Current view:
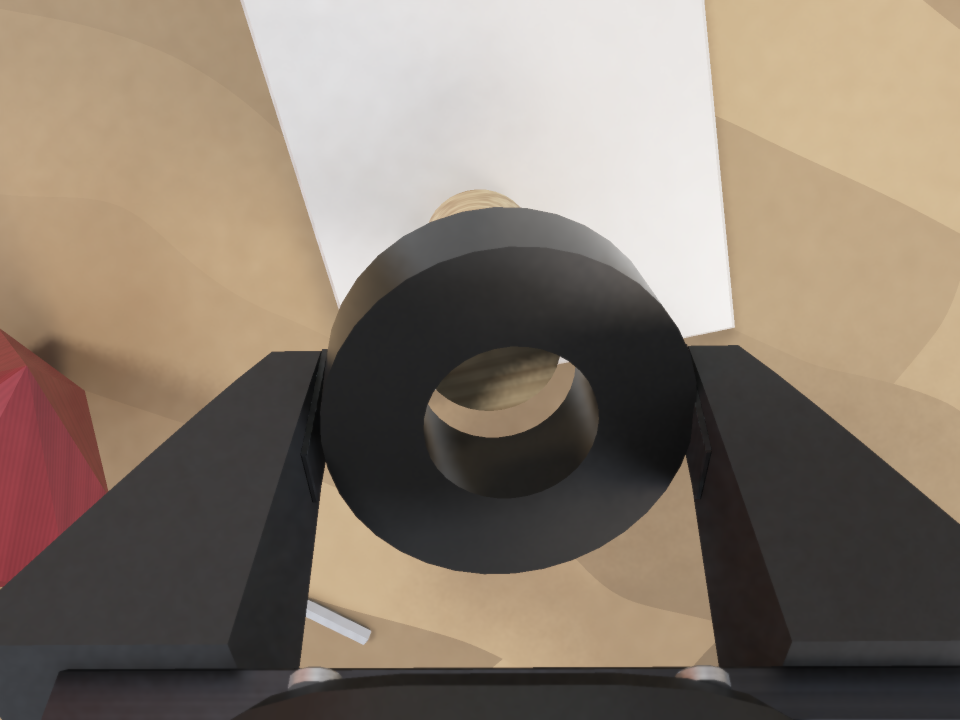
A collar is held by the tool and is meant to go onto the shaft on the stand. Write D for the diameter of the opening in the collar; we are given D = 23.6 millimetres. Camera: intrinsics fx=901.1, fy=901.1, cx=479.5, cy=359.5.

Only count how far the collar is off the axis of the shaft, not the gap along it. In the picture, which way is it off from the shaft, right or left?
right
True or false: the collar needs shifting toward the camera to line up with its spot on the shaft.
True
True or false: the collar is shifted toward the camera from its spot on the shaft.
False
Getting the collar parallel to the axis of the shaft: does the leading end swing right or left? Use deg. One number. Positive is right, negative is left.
4
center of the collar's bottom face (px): [497, 370]
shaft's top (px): [490, 349]
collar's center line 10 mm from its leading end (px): [506, 403]
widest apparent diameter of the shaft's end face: 141 px
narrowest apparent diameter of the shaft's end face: 125 px
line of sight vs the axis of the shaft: 27°
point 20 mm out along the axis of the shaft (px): [497, 418]
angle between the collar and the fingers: 17°
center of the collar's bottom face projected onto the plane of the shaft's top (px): [496, 359]
